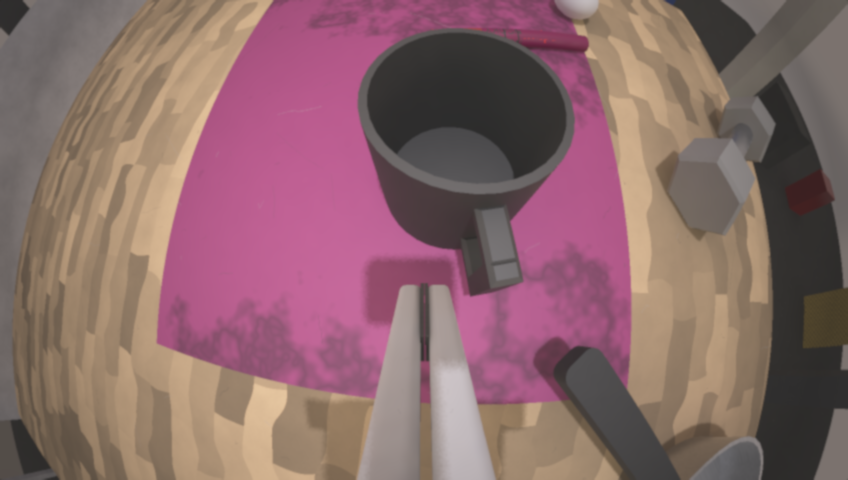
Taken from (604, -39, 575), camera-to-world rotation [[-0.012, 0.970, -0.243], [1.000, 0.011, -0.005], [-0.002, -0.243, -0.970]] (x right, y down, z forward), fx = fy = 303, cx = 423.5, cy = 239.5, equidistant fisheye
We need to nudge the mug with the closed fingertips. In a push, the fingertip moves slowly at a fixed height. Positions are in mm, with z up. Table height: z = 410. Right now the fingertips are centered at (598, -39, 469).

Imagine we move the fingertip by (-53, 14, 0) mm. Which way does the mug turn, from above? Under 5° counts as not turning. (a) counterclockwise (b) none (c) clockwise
b

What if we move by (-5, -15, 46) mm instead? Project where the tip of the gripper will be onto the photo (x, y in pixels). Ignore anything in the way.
(353, 253)

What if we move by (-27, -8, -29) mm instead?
(407, 240)

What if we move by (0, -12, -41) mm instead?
(399, 300)

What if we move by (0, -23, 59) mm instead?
(284, 265)
